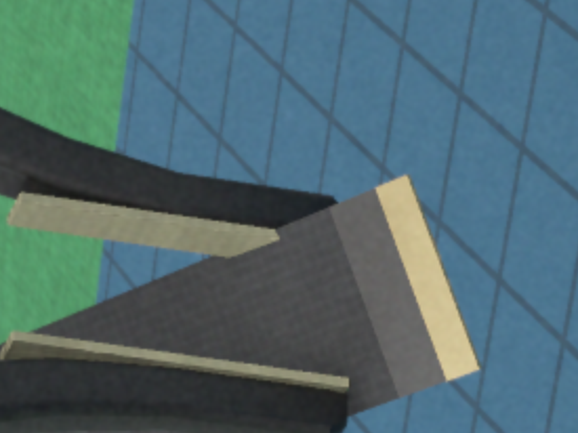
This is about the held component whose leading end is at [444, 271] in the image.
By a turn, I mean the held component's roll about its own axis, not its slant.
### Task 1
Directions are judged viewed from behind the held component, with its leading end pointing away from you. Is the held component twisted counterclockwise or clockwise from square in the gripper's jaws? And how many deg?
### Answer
clockwise, 30 degrees
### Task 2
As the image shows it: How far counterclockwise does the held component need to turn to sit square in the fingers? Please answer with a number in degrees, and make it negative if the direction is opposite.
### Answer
-30
